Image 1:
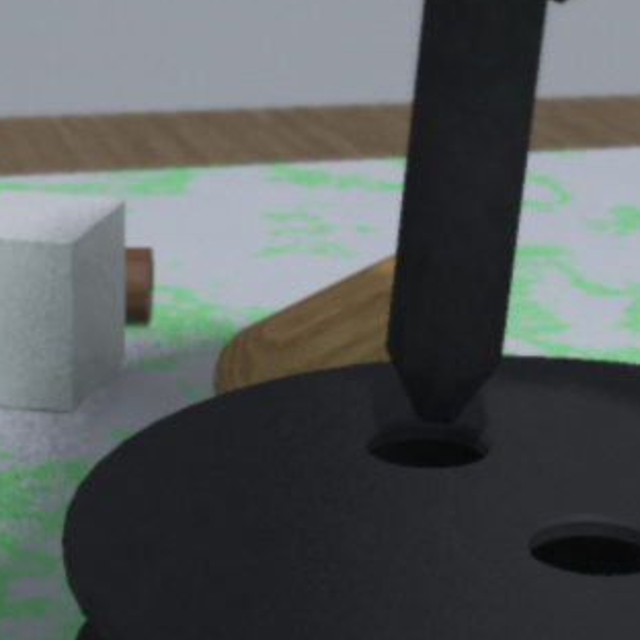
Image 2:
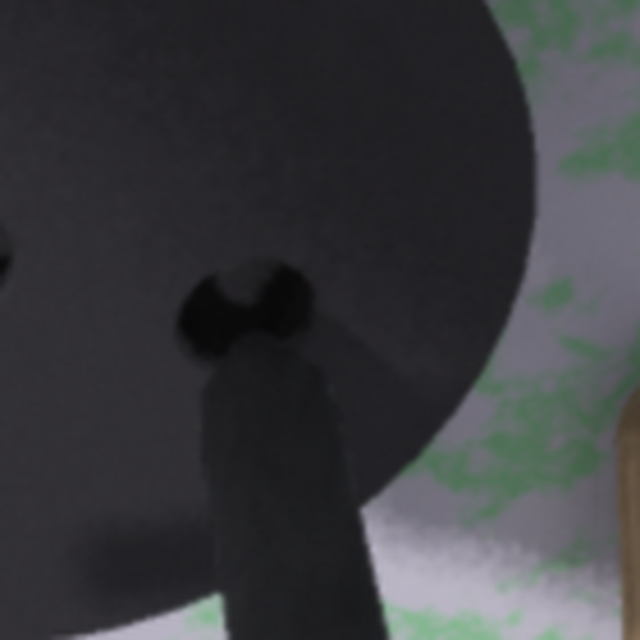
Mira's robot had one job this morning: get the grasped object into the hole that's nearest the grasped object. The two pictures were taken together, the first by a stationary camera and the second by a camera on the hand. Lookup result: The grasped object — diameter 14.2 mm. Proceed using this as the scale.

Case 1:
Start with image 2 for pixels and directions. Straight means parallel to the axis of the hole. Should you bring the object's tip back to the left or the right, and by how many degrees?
The left, 5°
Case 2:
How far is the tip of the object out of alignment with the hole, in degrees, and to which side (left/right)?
5 degrees, right
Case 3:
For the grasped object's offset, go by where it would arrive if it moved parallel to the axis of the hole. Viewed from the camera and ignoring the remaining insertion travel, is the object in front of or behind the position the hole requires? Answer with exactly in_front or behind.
behind
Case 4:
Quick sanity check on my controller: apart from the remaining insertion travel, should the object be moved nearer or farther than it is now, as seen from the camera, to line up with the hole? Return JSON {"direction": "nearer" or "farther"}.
{"direction": "nearer"}
